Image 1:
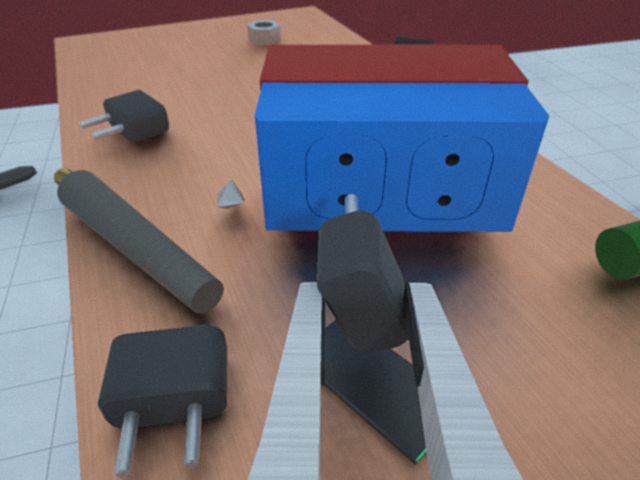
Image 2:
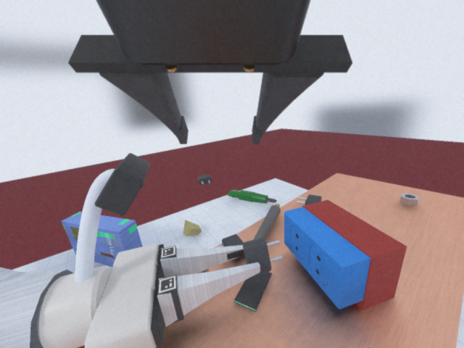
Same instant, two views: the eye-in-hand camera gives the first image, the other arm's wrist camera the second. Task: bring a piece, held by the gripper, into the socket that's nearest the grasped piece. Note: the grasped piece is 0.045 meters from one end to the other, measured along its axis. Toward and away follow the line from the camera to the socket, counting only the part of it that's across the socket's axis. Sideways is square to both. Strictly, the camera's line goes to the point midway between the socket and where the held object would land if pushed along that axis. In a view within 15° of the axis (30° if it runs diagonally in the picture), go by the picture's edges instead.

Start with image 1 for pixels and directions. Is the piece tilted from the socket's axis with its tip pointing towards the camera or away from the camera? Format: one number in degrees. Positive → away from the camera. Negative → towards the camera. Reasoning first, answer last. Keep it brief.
If it were straight, the piece would be seen about 38° from end-on
It's seen about 38° from end-on
Its rear end leans 38 - 38 = 0°
So: 0
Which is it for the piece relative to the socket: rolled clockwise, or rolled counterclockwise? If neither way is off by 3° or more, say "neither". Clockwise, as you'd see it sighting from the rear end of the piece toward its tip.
Counterclockwise
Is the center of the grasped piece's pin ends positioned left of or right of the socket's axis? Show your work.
Tip at (360, 218), socket at (345, 180)
Gap along the axis ≈ 25.4 mm
Pushed straight in, it lands at (357, 179)
Its miss has a component of 12.2 px right
Scale that way ≈ 2.53 px/mm
Offset = 12.2 / 2.53 = 4.8 mm
So: Right
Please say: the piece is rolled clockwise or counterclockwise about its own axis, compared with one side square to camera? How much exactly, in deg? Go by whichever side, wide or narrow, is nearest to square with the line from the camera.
Counterclockwise, 17°
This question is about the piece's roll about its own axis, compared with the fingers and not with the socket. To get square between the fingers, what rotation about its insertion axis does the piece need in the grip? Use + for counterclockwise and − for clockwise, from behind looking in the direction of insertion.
-23°
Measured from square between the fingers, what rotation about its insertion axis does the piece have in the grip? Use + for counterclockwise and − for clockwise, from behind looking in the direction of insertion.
23°
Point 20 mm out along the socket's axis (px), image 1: (346, 210)
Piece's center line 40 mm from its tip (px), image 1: (365, 303)
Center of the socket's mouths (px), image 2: (296, 242)
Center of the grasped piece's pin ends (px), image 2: (280, 249)
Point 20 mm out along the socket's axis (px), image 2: (282, 246)
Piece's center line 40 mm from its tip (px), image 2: (250, 258)
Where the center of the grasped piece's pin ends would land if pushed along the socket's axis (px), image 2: (299, 244)
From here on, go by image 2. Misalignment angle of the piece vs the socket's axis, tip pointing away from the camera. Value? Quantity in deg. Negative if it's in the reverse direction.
-1
